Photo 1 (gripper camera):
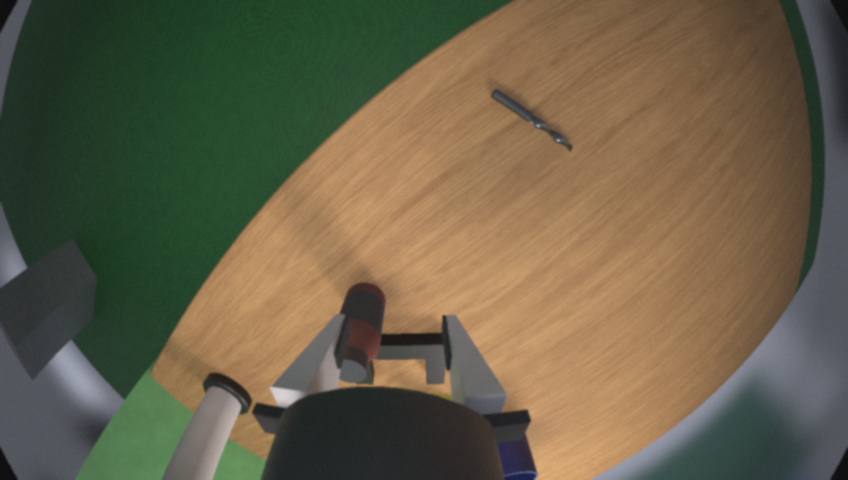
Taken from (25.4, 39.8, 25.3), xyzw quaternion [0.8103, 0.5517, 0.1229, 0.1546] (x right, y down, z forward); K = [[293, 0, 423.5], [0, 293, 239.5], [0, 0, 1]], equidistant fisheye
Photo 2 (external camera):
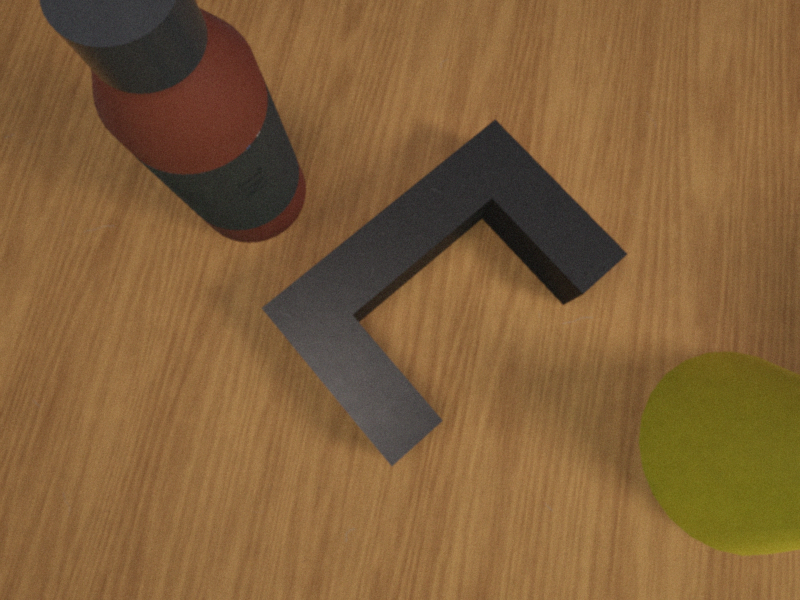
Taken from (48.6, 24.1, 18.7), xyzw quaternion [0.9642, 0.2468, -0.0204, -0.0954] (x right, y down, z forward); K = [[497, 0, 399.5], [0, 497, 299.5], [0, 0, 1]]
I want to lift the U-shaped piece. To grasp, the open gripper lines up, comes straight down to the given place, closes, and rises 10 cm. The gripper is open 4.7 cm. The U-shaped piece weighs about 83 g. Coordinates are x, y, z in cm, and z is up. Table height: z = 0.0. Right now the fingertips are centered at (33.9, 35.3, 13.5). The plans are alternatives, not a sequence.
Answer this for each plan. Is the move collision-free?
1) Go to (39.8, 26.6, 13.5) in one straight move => Yes
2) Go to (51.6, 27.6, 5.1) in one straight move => No
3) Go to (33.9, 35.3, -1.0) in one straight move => No
